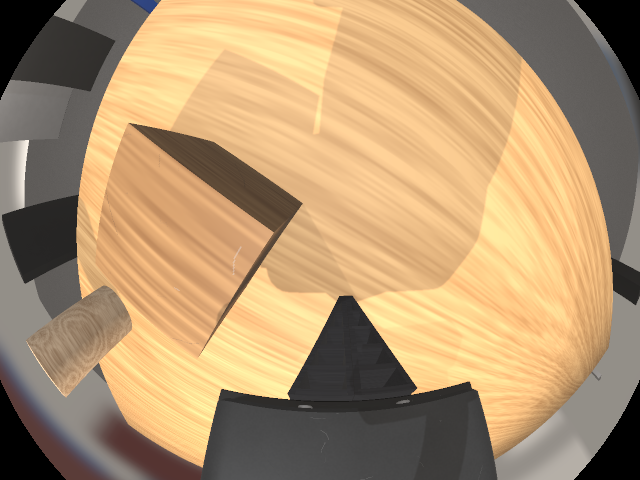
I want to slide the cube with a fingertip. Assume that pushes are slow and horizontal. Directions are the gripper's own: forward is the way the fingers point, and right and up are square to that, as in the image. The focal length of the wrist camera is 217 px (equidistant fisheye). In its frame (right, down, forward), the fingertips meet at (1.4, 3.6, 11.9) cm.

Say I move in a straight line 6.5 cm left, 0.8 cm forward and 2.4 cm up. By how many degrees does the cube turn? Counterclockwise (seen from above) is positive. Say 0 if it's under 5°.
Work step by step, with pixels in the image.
The push goes from (345, 303) to (229, 260).
In the image, it goes mostly left.
The center of mass is at (197, 230). Projected to the push's height, it's at (222, 219).
The push's line passes below the center of mass.
Pushing left, below the center of mass, turns it clockwise.
Answer: -35
